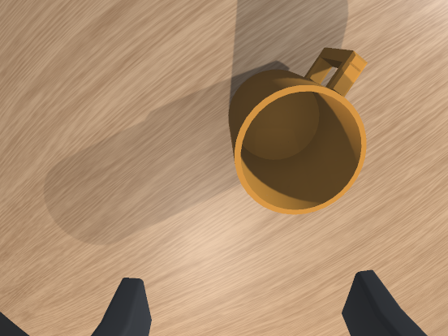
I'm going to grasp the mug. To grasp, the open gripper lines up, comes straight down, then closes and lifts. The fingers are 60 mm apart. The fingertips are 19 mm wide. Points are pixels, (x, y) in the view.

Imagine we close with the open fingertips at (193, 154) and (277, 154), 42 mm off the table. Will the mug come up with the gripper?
Yes
